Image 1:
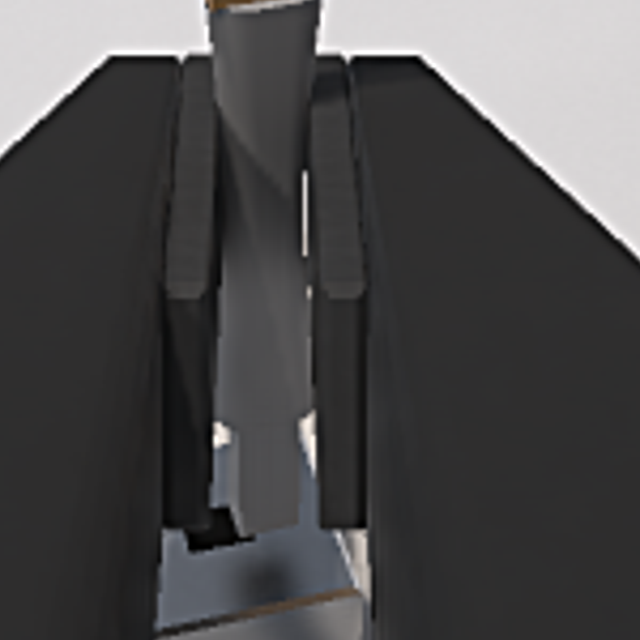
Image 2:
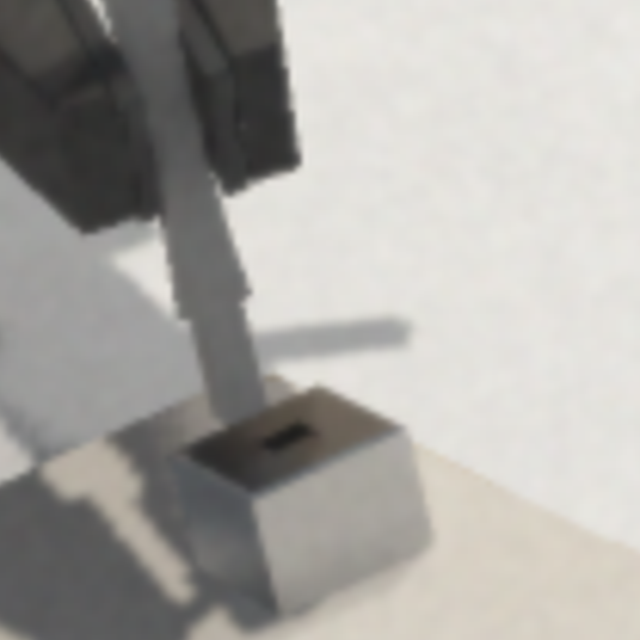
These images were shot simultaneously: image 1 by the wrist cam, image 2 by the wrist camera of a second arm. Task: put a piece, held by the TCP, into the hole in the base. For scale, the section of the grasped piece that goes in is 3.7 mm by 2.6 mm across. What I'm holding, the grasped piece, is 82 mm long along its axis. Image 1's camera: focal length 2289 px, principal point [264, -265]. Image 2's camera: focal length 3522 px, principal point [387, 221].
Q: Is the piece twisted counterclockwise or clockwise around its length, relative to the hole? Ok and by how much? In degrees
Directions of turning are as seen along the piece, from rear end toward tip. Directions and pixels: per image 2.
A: 1 degree counterclockwise

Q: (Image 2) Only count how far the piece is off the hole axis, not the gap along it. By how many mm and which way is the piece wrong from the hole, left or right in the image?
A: 3 mm left

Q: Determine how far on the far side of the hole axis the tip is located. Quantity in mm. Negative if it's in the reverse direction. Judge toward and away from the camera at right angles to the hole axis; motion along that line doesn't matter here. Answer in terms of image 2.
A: 1

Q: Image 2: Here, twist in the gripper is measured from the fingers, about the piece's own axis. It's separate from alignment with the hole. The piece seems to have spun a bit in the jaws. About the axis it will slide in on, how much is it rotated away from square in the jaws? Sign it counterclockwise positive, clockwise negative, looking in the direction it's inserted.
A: 16°

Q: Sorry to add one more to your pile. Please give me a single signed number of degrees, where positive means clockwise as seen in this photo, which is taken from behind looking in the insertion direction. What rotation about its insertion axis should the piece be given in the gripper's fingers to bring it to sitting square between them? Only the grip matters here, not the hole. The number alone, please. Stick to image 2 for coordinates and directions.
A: 16

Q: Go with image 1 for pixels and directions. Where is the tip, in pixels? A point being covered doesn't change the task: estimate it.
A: [263, 515]

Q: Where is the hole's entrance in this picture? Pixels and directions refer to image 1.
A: [217, 527]

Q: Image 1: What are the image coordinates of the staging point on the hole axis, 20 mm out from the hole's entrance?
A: [214, 284]

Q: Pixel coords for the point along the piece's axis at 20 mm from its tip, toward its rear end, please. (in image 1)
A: [263, 267]

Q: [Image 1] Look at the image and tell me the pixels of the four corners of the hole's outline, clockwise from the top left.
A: [178, 515], [244, 501], [257, 539], [190, 554]

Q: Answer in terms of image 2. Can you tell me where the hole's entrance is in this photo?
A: [286, 437]

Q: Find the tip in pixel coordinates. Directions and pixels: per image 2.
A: [241, 413]

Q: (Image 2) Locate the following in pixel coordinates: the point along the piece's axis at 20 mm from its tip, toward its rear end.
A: [183, 181]

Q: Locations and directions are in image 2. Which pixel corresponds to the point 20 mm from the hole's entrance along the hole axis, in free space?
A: [230, 206]

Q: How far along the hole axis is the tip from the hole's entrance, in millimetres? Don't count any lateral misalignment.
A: 3 mm

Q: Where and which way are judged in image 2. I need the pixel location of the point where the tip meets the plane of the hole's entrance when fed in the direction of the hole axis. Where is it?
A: [248, 442]

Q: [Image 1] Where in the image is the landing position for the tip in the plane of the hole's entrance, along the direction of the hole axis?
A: [263, 544]
